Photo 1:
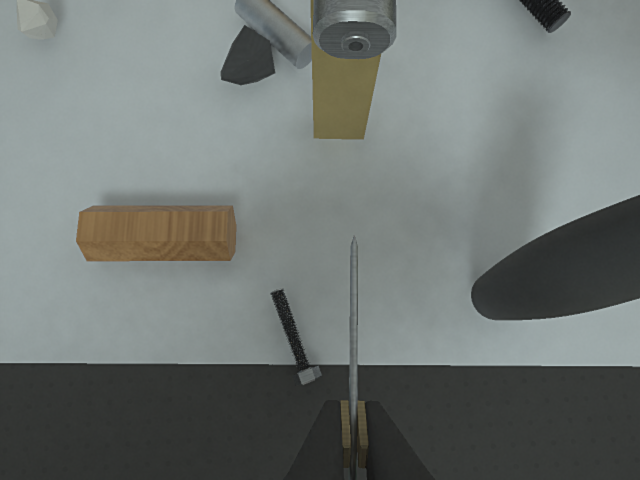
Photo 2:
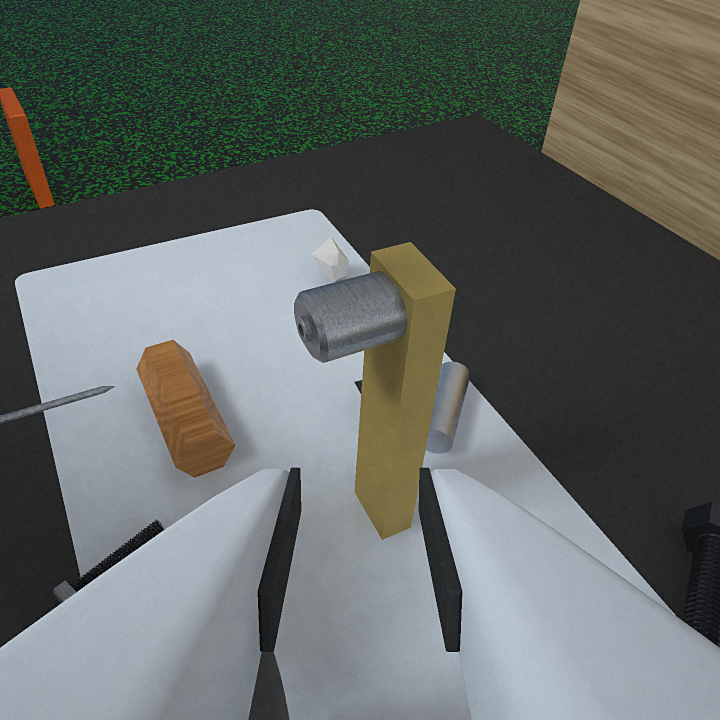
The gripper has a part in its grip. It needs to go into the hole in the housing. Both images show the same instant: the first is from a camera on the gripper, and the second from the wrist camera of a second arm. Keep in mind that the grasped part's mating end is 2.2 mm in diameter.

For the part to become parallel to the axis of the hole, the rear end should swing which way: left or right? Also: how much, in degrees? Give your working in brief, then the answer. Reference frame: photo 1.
Tip at (354, 235)
50 mm back along its center line: (353, 425)
If it were straight, that would be at (353, 425)
The difference has a component of 0.1 px left
At about 3.92 px/mm, that's 0.1 / 3.92 = 0.0 mm
Its rear end leans asin(0.0 / 50) = 0° that way
Final answer: 0°
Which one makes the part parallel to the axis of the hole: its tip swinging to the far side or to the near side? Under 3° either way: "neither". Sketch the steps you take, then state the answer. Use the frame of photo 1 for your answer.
If it were straight, the part would be seen about 76° from end-on
It's seen about 76° from end-on
Its rear end leans 76 - 76 = 0°
Final answer: neither
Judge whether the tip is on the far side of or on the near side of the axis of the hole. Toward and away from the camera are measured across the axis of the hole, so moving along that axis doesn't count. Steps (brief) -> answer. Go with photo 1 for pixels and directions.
Photo 1: tip at (354, 235), hole at (355, 46)
Photo 2: tip at (114, 386), hole at (301, 330)
Let g be the gap along the axis, d the offset away from photo 1's camera, and s the offset to the right in photo 1
s ≈ -0.1 mm
In photo 1 it looks 48.8 mm out along the axis: 0.81 g + 0.59 d = 48.8
In photo 2 it looks 0.8 mm across the axis (down is positive): 0.77 d + 0.63 s = 0.8
Solving: g = 59.4 mm, d = 1.1 mm
Final answer: far side
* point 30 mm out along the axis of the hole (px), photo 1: (355, 136)
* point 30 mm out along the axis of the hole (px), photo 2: (211, 355)
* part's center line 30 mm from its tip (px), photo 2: (3, 418)
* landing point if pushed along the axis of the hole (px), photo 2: (301, 332)
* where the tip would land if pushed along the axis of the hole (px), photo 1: (355, 48)
